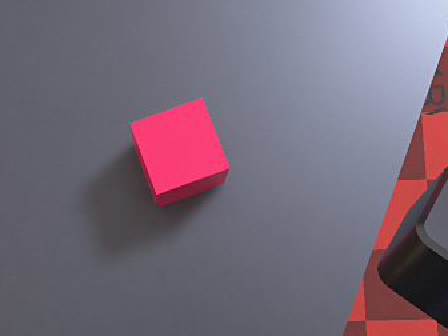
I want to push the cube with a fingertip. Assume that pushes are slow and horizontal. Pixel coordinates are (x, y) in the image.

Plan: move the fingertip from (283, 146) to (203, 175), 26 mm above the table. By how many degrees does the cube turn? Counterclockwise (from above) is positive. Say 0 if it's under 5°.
-33
